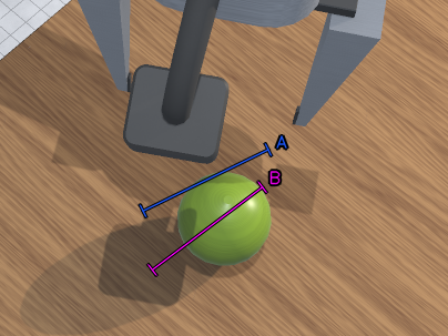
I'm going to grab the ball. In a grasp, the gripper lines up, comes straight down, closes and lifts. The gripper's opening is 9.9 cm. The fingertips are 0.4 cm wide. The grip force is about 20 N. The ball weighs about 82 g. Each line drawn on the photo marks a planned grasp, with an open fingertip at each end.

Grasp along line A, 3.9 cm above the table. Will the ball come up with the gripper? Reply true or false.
false
